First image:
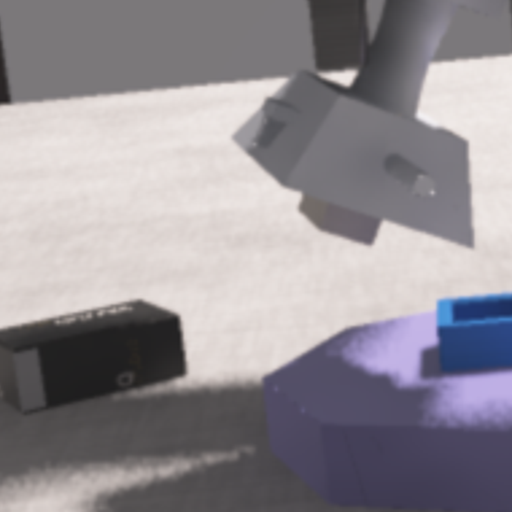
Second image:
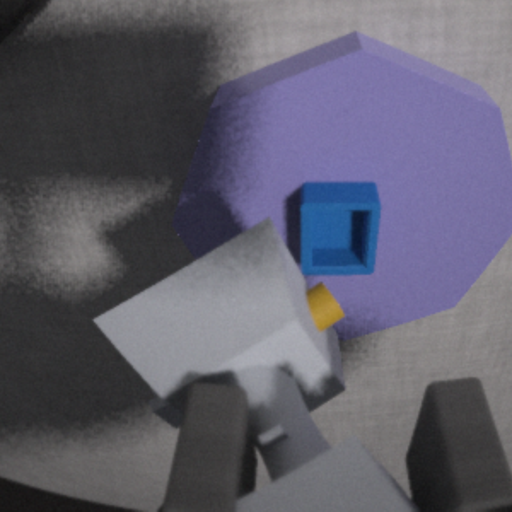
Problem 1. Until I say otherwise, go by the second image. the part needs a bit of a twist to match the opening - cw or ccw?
cw
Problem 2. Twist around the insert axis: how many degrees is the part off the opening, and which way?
21°, counterclockwise
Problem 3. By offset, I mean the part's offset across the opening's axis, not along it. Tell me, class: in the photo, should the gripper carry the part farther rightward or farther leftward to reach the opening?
It should carry it farther rightward.
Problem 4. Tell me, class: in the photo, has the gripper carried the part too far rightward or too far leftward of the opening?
It has carried it too far leftward.
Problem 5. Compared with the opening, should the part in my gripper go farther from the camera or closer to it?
It should go closer to the camera.
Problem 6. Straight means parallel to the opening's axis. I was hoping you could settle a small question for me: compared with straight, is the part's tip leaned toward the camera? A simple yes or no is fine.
No
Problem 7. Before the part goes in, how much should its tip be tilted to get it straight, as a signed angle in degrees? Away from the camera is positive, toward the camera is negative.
-6°
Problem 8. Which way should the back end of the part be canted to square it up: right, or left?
It should be canted left.
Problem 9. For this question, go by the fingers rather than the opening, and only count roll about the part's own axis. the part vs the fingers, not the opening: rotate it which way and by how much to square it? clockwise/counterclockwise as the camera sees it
clockwise, 22°
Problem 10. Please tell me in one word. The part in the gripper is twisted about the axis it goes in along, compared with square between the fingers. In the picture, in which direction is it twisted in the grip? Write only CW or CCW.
CCW
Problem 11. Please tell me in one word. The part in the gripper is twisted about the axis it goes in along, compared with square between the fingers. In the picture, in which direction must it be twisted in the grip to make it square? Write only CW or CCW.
CW
